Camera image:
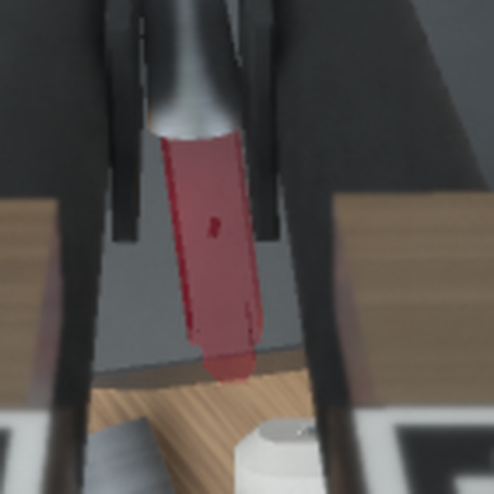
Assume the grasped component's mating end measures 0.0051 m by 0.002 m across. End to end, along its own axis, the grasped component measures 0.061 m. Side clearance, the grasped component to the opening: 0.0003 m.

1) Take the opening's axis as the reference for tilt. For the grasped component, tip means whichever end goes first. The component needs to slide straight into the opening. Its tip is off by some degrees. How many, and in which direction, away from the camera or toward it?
12 degrees, away from the camera.

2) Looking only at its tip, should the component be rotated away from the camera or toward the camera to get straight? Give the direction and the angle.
Toward the camera, 12°

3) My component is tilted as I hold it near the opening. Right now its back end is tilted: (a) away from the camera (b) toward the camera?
b

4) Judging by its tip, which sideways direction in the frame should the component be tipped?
Left

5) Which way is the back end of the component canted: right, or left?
It's canted left.

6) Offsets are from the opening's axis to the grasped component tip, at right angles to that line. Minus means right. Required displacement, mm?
-9.3 mm

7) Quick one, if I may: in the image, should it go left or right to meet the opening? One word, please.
right

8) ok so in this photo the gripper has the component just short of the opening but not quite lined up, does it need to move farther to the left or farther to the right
farther to the right
